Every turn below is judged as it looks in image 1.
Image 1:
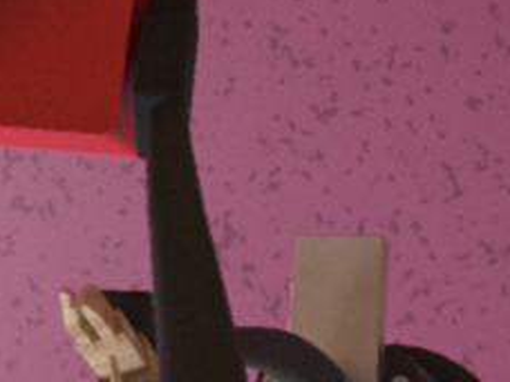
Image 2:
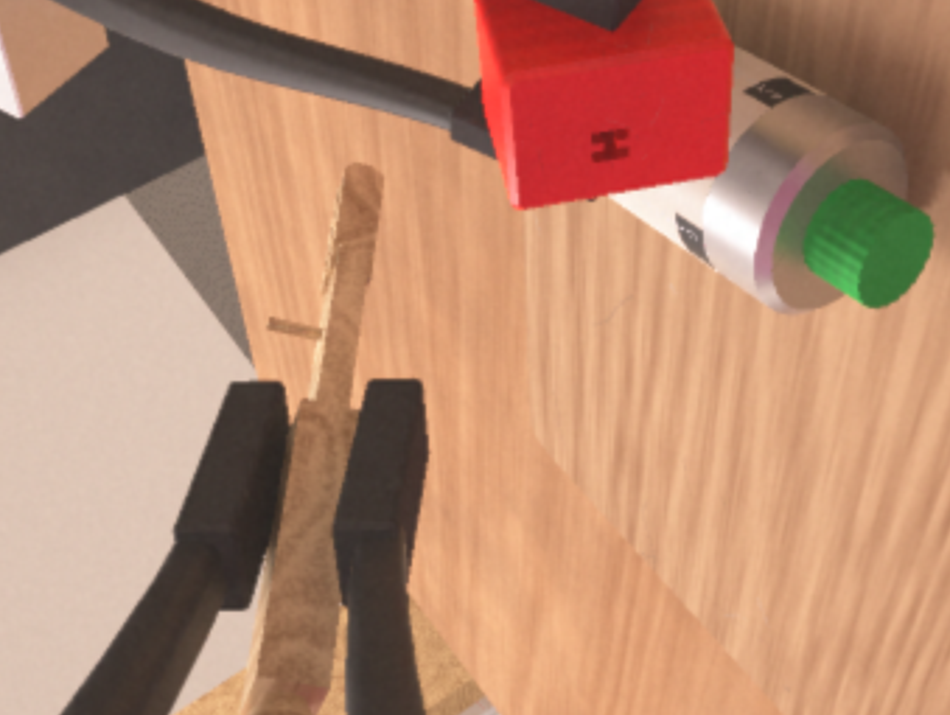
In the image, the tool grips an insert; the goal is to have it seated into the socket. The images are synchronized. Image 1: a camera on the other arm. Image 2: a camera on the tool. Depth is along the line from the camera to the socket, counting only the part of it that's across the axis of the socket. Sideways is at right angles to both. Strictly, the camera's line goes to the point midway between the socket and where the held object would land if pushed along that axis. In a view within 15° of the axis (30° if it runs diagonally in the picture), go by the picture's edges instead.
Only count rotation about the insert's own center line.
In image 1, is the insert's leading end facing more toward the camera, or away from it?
Toward
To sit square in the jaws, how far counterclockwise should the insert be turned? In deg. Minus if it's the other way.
-21
